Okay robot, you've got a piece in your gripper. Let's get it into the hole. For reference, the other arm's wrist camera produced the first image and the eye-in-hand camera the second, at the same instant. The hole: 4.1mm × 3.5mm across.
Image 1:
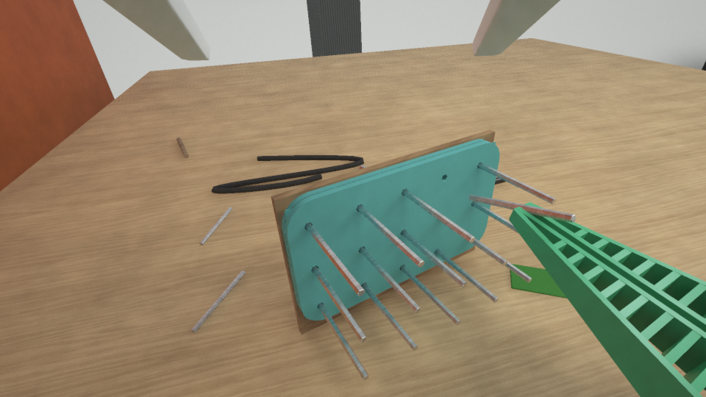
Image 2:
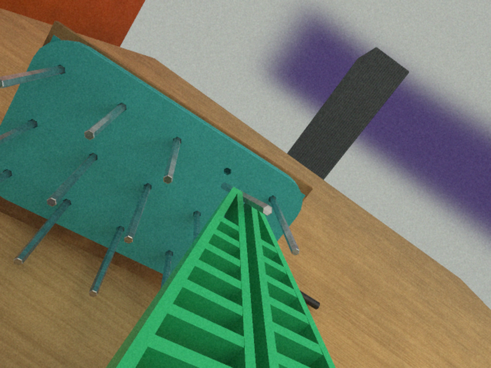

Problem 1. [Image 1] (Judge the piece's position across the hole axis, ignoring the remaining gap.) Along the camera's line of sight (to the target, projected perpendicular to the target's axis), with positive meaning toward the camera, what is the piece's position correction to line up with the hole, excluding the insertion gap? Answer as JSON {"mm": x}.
{"mm": -3}

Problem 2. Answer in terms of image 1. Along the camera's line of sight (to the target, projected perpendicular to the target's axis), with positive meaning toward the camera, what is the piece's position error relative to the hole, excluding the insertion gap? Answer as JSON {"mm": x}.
{"mm": 3}

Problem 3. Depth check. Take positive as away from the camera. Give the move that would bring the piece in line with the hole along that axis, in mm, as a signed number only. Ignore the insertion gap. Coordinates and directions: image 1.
+3

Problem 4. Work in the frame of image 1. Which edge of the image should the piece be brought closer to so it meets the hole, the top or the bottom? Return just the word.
top

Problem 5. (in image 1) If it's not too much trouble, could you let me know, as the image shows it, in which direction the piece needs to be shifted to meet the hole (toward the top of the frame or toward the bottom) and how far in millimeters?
Toward the top of the frame, 2 mm

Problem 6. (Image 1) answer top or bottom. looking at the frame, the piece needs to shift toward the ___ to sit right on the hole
top

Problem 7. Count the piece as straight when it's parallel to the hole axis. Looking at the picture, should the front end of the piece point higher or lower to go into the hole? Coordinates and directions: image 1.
higher

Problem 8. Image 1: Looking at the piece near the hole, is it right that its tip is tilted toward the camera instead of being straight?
No

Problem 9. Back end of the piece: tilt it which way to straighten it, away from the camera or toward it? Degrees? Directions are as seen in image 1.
Away from the camera, 10.7°

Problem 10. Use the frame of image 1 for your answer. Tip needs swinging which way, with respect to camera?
Toward the camera.
